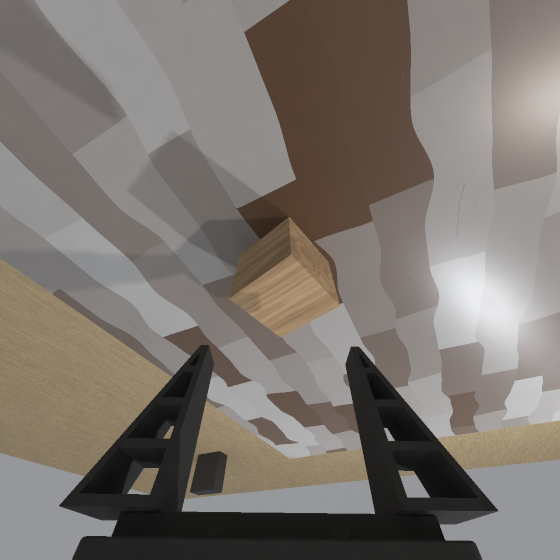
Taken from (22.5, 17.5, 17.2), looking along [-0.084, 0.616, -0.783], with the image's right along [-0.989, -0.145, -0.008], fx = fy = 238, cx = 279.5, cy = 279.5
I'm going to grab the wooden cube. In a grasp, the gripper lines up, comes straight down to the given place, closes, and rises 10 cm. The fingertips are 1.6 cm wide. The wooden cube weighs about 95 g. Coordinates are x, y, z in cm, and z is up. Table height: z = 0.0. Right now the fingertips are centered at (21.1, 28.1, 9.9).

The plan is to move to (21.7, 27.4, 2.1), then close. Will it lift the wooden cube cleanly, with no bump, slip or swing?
No

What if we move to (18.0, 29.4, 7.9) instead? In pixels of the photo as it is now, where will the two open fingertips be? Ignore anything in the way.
(268, 343) and (380, 344)

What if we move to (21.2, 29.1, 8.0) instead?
(216, 337) and (333, 338)
